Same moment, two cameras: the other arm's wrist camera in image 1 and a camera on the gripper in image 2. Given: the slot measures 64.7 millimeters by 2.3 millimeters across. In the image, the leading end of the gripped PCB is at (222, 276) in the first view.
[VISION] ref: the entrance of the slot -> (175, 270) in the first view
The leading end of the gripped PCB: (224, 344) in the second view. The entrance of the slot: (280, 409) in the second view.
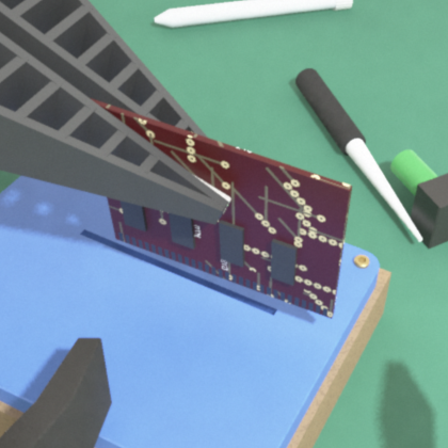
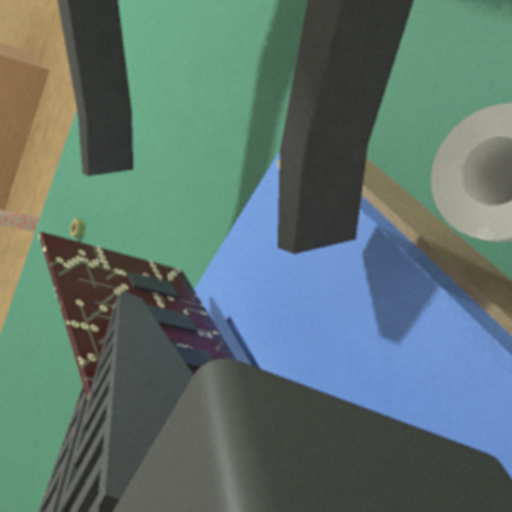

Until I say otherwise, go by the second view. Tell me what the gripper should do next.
Swing the gripped PCB's rear end 3.9 degrees down in the image, pivoting on its leading end. Turn it 3.5 degrees clockwise, as seen from its rear end. Move the gripped PCB 14.9 mm down in the image and 9.8 mm toward the camera. Then guide it straight in.
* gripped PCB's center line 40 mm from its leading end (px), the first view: (216, 172)
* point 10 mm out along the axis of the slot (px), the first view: (173, 247)
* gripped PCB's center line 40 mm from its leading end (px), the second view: (96, 315)
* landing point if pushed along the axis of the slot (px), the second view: (256, 348)
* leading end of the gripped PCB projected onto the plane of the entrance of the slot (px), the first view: (223, 301)
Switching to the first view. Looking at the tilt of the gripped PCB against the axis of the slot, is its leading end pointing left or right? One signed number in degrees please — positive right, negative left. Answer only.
0.8
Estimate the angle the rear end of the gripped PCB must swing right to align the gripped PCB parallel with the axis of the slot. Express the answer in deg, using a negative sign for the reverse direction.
0.8
